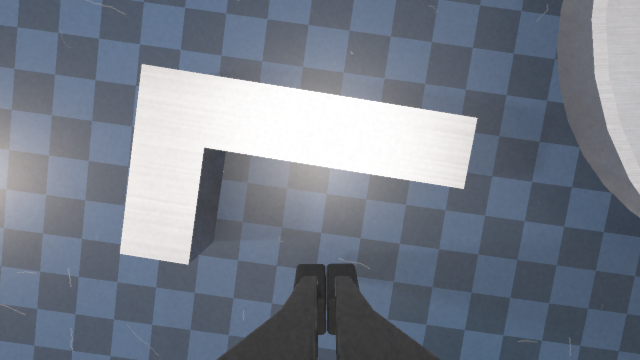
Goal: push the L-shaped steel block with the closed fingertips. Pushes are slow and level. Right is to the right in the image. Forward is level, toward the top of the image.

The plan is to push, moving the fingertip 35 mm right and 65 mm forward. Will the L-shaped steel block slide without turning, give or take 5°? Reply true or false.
false

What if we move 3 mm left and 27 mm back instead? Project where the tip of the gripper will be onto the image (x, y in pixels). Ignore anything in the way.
(317, 359)
